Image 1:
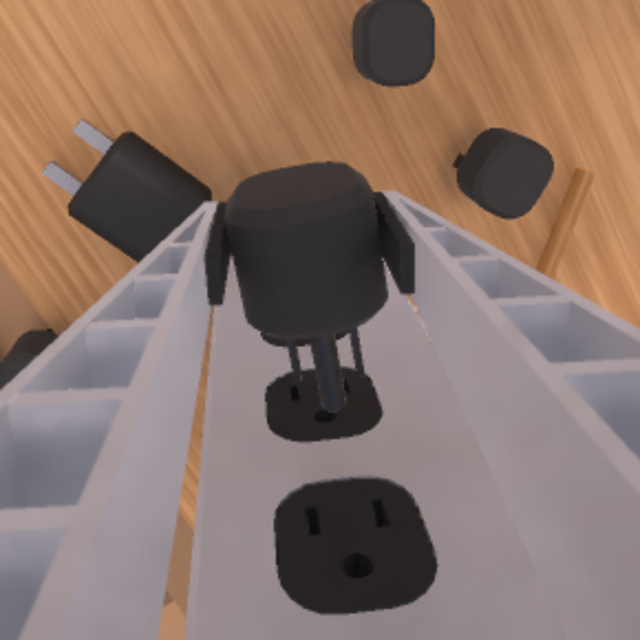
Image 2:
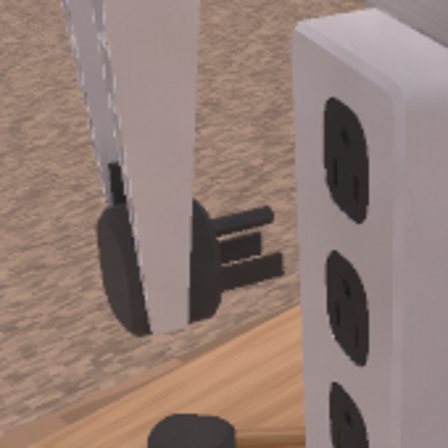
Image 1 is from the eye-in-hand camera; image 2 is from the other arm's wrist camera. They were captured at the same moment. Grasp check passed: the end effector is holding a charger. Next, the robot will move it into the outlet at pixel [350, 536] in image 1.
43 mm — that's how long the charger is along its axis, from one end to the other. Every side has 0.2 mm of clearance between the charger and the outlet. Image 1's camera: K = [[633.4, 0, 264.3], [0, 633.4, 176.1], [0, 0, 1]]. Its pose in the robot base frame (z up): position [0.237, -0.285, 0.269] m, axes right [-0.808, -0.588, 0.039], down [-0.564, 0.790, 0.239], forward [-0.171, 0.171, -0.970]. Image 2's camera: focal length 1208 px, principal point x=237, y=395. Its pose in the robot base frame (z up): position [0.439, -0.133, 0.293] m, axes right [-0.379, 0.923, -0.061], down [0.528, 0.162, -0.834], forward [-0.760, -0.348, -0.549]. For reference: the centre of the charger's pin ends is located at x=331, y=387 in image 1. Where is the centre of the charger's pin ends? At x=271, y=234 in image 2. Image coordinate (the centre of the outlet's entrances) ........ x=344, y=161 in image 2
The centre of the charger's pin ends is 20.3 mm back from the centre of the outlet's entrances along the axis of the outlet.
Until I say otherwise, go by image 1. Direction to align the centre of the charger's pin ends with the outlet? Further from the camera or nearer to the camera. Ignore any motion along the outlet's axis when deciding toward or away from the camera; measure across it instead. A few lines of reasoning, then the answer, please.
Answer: Image 1: tip at x=331, y=387, outlet at x=350, y=536
Image 2: tip at x=271, y=234, outlet at x=344, y=161
Let g be the gap along the axis, d the offset away from image 1's camera, and s the offset to the right in image 1
s ≈ -1.0 mm
In image 1 it looks 25.7 mm out along the axis: 0.72 g + 0.7 d = 25.7
In image 2 it looks 14.4 mm across the axis (down is positive): 0.87 d - 0.5 s = 14.4
Solving: g = 20.2 mm, d = 16.0 mm
Answer: nearer
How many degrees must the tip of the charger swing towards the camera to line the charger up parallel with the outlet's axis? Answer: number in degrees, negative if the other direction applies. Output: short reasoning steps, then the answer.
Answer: If it were straight, the charger would be seen about 57° from end-on
It's seen about 57° from end-on
Its rear end leans 57 - 57 = 0°
Answer: 0
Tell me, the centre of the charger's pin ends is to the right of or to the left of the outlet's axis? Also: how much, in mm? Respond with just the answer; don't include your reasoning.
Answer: left, 1.0 mm
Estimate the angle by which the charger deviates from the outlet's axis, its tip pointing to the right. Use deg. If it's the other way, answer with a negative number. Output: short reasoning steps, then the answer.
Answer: Tip at x=331, y=387
30 mm back along its center line: x=306, y=247
If it were straight, that would be at x=317, y=245
The difference has a component of 11.9 px to the left
At about 5.37 px/mm, that's 11.9 / 5.37 = 2.2 mm
Its rear end leans asin(2.2 / 30) = 4° that way, so its tip points to the right
Answer: +4
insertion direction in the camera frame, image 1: [0.11, 0.96, 0.24]
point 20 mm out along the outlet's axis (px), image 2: x=270, y=176
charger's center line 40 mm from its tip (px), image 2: x=123, y=272
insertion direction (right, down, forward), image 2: [0.94, -0.24, 0.26]
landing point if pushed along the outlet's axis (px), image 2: x=344, y=219
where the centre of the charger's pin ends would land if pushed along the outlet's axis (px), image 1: x=339, y=474
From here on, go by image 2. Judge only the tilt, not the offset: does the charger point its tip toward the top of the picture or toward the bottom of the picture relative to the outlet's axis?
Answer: up
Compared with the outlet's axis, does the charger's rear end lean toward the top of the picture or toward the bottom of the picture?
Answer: down
